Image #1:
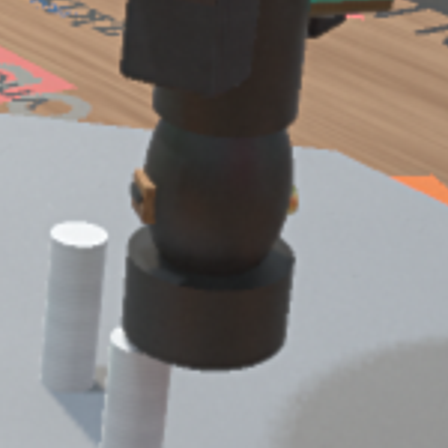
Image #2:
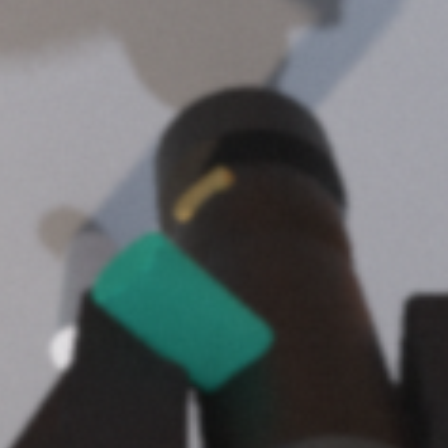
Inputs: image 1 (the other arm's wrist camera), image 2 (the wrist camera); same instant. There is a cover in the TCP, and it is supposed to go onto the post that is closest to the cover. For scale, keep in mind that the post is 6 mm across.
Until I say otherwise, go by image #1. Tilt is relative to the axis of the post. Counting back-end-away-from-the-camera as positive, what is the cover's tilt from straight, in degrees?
-2.6 degrees
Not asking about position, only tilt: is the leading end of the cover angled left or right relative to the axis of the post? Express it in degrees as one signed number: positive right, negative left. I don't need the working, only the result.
1.0
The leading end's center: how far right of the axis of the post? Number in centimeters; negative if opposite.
0.6
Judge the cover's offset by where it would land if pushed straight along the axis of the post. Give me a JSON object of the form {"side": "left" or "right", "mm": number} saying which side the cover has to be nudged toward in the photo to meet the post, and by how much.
{"side": "left", "mm": 6}
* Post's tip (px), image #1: (142, 339)
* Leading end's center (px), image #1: (202, 331)
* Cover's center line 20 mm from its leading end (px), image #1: (221, 141)
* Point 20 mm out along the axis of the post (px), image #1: (162, 145)
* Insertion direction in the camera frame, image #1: [-0.01, 0.91, 0.42]
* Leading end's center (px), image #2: (243, 164)
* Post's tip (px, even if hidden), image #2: (280, 205)
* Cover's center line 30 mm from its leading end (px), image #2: (286, 360)
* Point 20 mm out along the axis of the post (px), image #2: (298, 329)
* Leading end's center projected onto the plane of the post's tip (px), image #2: (242, 160)
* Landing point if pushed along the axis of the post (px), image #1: (201, 339)
